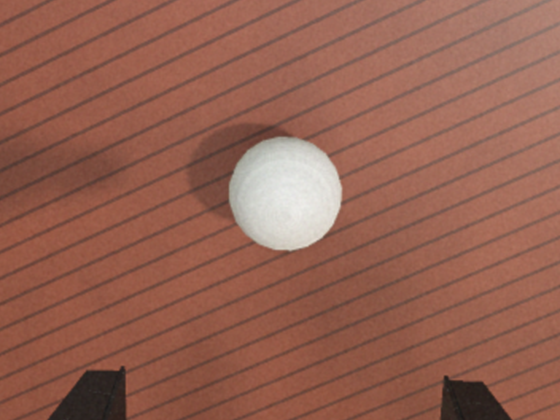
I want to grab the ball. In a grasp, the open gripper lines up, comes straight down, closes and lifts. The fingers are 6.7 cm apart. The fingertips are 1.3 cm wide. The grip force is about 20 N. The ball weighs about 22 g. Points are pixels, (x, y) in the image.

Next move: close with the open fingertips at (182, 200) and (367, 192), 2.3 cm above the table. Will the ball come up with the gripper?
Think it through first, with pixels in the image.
Way in: clear.
The fingers overlap it by 1.8 cm from their tips.
Width at the pads: 4.0 cm
Once gripped, the pads press on it about 10° from head-on.
Weight: about 22 g
Center of mass: (285, 193), 0.1 cm horizontally from the middle of where it's gripped
The pads can hold that.
Answer: Yes.
